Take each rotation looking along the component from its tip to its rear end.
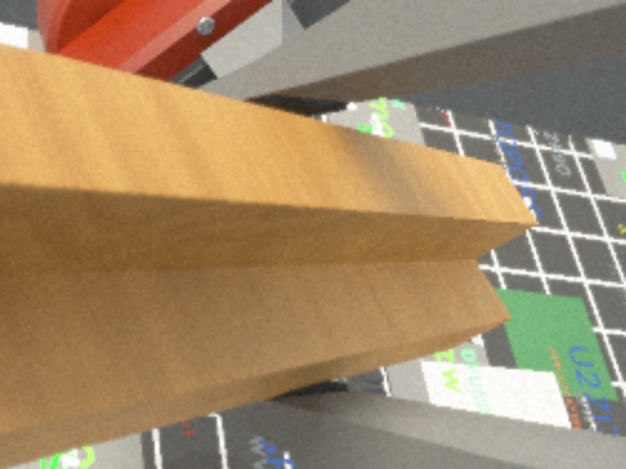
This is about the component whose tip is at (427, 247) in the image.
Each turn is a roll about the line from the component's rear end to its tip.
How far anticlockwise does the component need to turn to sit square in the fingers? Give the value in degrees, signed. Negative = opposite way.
31
